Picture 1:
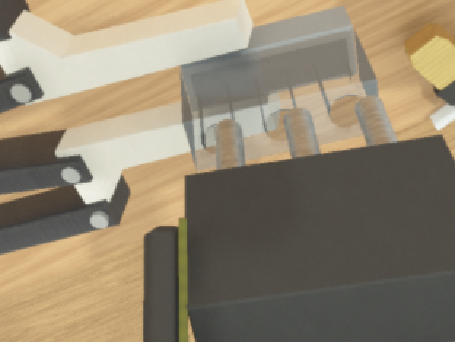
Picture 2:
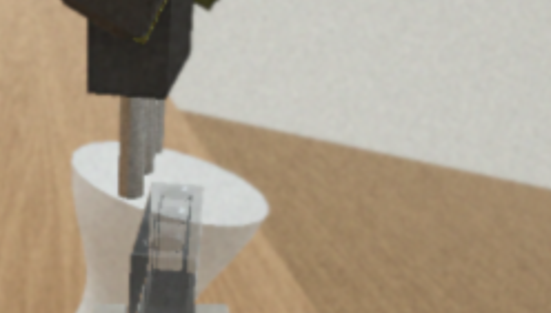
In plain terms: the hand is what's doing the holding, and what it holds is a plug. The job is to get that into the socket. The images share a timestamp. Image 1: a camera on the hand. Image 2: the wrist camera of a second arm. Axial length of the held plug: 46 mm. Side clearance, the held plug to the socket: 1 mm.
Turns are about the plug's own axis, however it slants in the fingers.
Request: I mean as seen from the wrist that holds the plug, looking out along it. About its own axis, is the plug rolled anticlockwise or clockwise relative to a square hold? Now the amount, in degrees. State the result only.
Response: 10° anticlockwise
